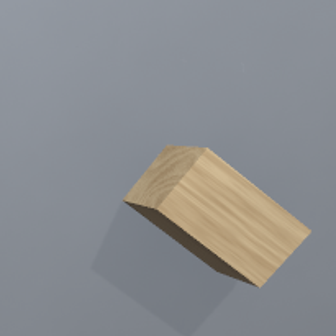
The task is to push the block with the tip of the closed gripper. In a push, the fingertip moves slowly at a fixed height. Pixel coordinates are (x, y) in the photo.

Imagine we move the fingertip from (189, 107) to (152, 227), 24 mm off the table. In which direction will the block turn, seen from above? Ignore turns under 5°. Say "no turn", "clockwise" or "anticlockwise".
anticlockwise
